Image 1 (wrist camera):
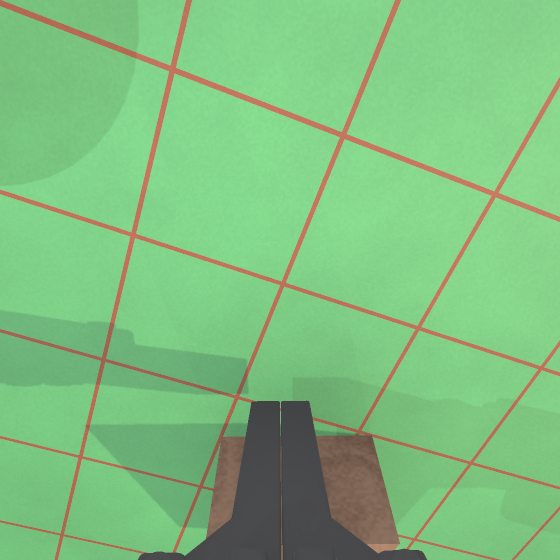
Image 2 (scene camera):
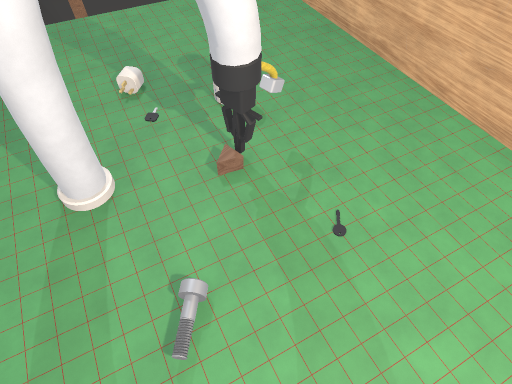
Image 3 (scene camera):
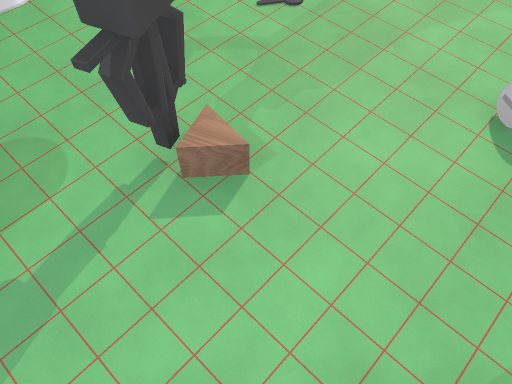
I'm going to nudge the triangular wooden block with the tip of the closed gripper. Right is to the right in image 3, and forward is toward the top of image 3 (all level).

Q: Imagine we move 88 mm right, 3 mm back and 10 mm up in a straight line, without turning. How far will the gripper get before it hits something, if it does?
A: About 15 mm
